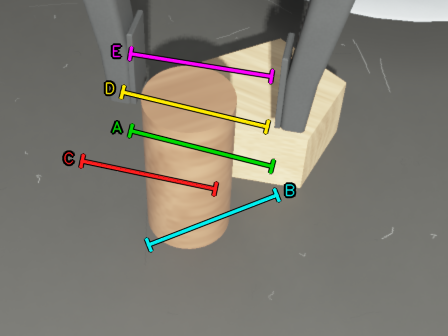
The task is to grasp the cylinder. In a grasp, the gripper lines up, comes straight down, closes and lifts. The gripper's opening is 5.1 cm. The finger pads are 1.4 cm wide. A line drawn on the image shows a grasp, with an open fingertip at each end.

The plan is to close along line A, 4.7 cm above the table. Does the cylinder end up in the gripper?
Yes
